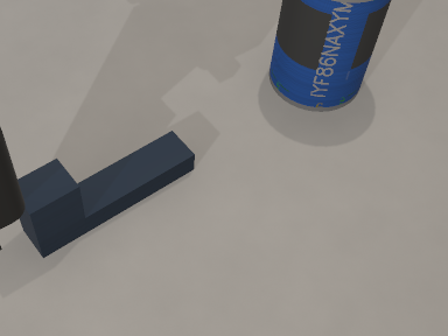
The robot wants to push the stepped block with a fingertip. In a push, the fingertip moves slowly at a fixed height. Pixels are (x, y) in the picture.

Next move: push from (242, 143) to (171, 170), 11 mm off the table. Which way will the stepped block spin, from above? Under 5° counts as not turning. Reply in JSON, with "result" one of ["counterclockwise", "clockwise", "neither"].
{"result": "neither"}
